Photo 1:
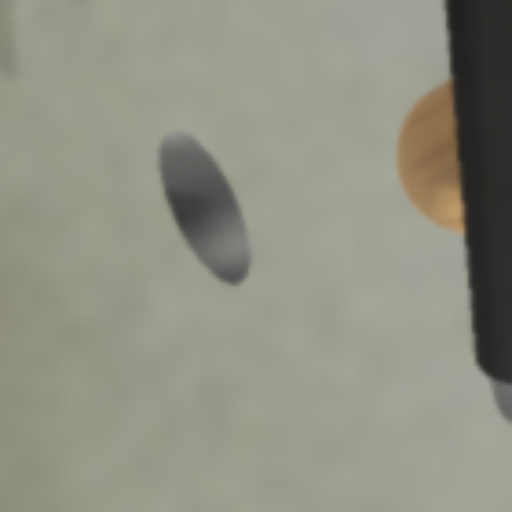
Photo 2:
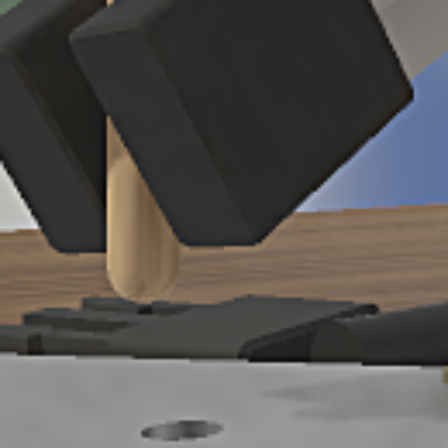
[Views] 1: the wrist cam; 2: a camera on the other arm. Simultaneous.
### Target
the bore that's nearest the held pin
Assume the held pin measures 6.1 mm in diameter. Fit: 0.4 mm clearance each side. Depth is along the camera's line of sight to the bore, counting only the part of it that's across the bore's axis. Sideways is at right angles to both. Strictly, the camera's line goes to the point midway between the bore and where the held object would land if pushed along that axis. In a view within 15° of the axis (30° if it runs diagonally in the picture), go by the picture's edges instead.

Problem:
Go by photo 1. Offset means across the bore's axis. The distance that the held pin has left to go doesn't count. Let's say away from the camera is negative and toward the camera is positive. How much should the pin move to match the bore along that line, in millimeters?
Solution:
-4 mm
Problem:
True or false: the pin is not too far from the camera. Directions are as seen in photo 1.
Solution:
True
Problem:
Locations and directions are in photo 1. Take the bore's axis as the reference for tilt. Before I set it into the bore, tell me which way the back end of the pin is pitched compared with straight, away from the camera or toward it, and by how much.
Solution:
Toward the camera by 4°
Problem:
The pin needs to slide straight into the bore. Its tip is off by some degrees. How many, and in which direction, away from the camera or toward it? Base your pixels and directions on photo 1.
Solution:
4 degrees, away from the camera.
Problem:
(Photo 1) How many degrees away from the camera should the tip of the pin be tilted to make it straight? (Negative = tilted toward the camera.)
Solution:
-4°
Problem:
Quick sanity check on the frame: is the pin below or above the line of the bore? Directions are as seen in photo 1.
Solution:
Below
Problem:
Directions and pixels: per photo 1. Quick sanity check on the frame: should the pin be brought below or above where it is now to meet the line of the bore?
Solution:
Above
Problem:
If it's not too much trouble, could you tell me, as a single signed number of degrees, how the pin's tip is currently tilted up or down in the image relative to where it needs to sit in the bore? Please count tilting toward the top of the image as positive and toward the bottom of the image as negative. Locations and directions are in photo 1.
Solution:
-3°
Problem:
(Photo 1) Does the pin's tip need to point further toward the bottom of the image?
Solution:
No
